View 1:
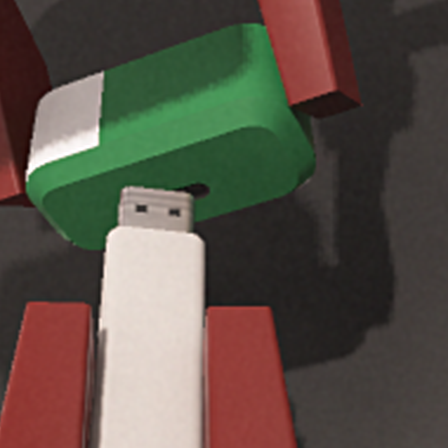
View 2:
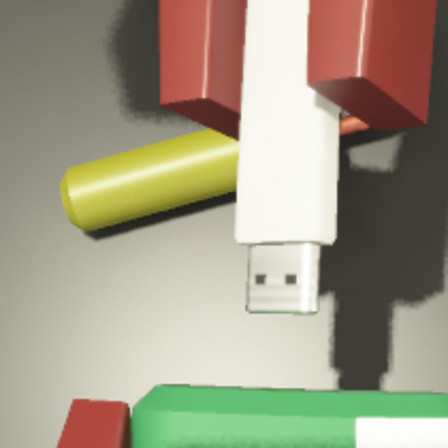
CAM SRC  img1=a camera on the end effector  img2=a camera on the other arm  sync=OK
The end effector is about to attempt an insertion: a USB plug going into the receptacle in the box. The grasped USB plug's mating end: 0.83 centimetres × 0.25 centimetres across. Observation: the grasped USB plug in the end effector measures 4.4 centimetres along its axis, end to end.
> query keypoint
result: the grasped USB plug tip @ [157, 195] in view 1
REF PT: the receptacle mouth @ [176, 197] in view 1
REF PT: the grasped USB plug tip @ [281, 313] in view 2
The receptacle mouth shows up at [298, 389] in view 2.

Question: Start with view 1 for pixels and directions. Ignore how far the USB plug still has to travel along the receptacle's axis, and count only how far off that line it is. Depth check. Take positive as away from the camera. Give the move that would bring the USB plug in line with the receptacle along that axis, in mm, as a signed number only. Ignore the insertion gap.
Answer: +9.0

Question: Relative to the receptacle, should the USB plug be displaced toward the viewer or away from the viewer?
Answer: Away from the viewer

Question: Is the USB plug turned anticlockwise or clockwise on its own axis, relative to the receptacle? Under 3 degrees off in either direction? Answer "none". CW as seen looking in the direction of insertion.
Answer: clockwise

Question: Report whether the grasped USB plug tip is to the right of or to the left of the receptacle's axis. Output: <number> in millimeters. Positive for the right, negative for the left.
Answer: -2.3

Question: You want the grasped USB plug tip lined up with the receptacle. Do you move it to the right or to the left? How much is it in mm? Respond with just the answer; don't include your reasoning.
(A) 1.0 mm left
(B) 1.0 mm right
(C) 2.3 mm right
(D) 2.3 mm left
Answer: C
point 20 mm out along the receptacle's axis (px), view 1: [175, 331]
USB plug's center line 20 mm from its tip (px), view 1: [150, 344]
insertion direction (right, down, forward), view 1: [0.03, -0.68, 0.74]
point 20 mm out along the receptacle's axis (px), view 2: [304, 209]
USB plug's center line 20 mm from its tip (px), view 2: [289, 118]
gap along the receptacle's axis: 7.8 mm
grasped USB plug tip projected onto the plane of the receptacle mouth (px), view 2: [278, 391]
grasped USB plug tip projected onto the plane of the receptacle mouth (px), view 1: [158, 145]

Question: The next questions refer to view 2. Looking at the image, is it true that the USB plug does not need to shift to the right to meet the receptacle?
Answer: No

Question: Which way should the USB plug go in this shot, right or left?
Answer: It should go right.
